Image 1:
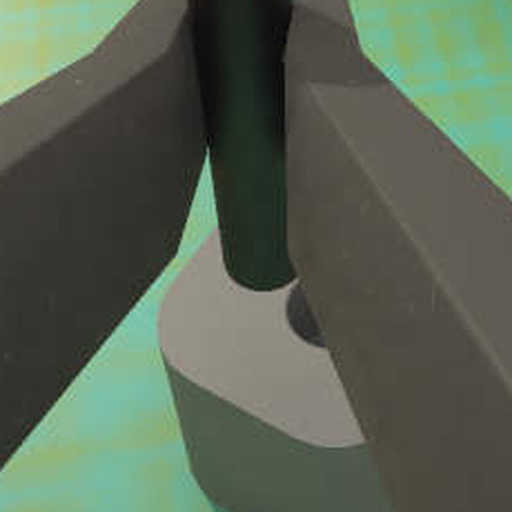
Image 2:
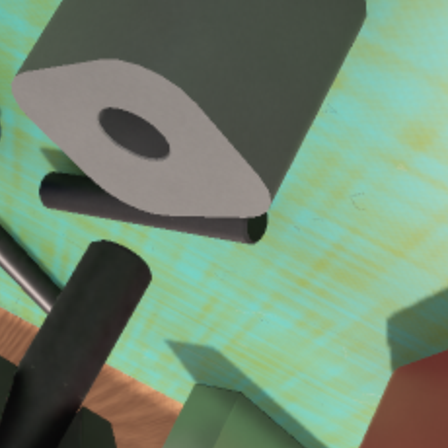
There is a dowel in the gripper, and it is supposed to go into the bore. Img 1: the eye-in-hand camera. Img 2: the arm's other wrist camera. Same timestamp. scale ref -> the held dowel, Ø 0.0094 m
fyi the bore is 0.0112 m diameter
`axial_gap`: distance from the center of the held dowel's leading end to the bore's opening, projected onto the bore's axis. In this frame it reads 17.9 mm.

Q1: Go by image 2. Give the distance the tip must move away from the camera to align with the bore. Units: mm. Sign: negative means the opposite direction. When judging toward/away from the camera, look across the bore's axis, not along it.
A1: 4.3
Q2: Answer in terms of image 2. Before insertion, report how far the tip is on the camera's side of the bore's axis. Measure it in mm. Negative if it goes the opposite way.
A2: 4.3
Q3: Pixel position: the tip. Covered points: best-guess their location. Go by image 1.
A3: [265, 258]
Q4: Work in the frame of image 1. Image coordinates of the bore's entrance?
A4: [332, 306]
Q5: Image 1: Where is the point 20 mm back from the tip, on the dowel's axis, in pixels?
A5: [254, 145]
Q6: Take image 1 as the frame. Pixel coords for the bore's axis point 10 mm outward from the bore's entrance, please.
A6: [328, 260]
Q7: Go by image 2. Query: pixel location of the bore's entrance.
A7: [132, 135]
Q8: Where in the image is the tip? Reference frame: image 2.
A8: [123, 257]
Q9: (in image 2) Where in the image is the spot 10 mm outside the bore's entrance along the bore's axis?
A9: [99, 193]
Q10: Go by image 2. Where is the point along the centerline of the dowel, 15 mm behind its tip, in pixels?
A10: [67, 354]
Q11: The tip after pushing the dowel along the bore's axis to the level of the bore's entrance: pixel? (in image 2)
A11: [183, 148]
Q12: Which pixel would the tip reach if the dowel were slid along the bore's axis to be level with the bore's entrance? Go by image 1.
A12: [277, 342]
